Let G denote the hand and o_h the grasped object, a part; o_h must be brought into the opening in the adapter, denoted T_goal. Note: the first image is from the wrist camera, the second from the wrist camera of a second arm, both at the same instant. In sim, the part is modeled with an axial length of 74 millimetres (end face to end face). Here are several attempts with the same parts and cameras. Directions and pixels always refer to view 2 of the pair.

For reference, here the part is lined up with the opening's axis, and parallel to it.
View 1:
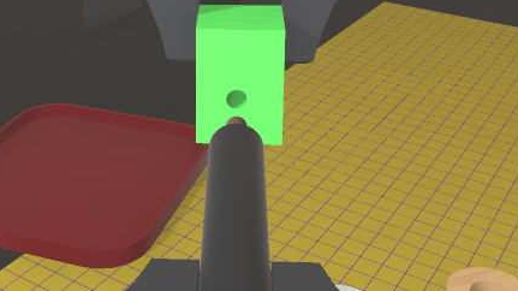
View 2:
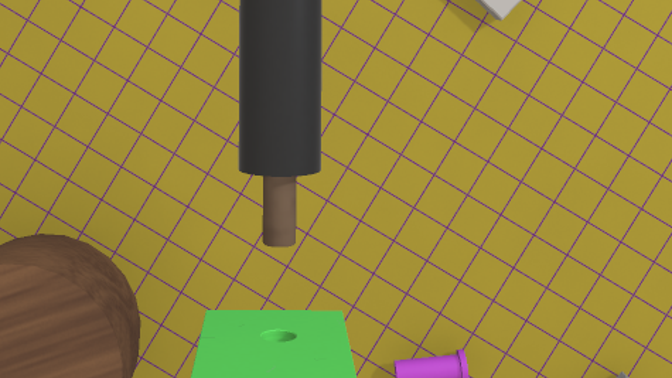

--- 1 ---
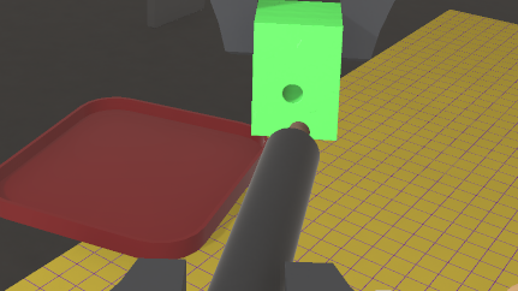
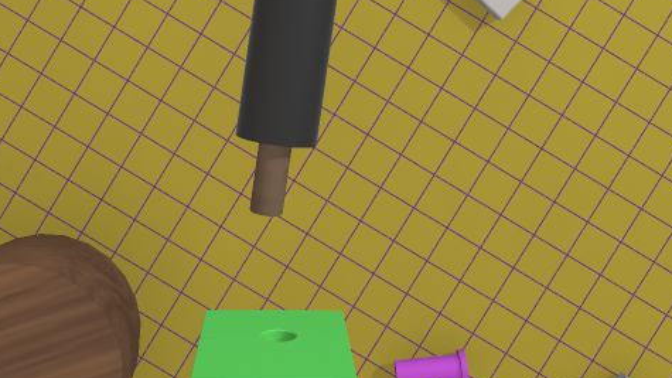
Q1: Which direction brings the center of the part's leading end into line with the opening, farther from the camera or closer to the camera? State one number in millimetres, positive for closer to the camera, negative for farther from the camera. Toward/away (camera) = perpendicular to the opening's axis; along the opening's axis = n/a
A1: 0.7
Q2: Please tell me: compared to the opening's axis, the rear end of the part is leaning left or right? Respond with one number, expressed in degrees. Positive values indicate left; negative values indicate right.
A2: -8
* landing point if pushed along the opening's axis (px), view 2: (265, 333)

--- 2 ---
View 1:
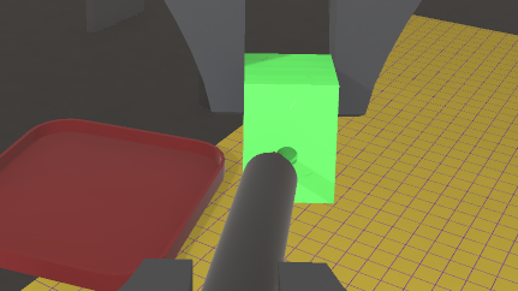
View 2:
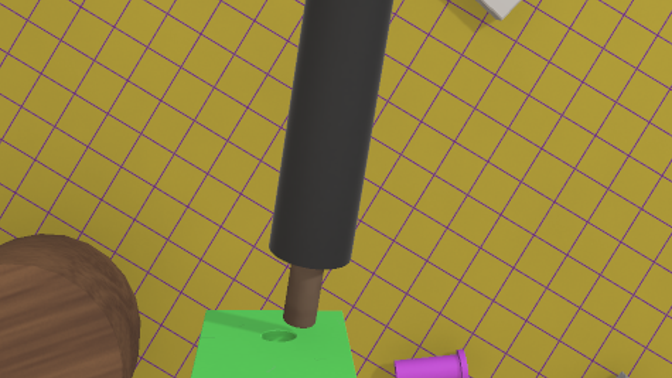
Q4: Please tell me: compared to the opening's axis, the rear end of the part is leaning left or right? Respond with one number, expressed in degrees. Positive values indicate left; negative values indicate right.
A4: -8
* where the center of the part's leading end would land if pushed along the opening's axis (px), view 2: (298, 335)

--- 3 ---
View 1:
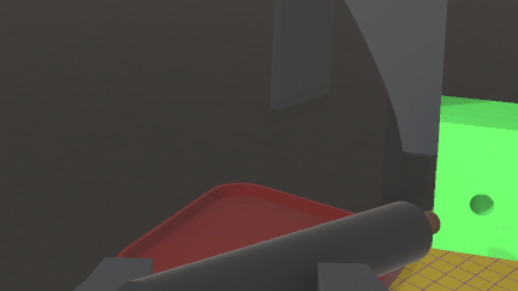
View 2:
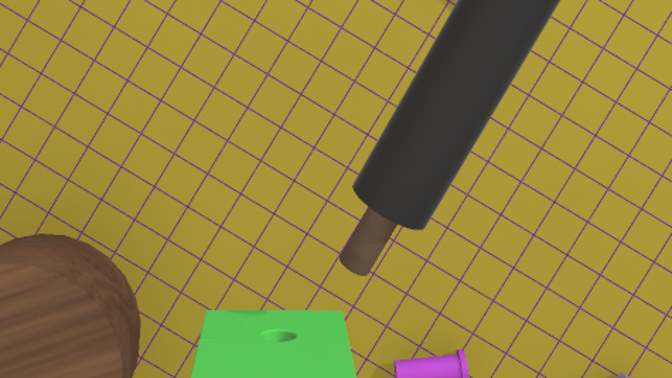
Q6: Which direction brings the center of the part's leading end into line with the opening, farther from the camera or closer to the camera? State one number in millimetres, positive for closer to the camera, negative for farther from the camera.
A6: 1.0
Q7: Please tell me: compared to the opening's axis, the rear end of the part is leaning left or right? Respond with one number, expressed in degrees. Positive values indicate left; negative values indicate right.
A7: -27
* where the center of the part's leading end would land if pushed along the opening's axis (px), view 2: (353, 334)

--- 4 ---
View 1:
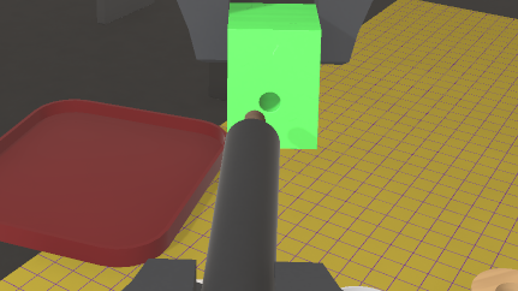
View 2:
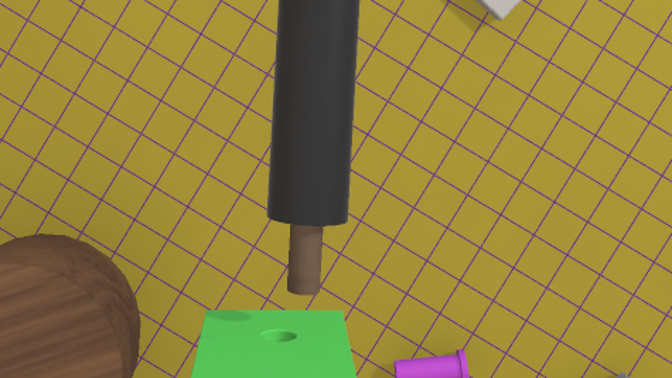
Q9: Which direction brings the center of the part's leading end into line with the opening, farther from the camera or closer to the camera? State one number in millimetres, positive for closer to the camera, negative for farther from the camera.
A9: 1.2
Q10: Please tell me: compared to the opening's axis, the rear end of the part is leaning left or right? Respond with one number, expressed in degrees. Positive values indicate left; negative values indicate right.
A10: -3
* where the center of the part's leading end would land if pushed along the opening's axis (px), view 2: (302, 332)

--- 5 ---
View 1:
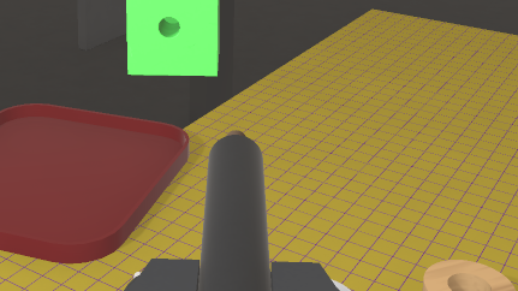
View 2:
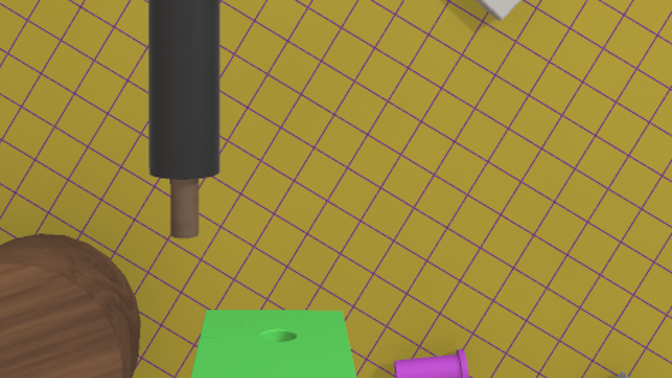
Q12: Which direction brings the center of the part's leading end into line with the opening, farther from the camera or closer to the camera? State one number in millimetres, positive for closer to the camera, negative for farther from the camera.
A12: 21.3
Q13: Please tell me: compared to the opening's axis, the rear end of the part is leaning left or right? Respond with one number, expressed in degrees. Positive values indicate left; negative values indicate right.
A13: 0
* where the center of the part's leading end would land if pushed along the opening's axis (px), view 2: (184, 287)
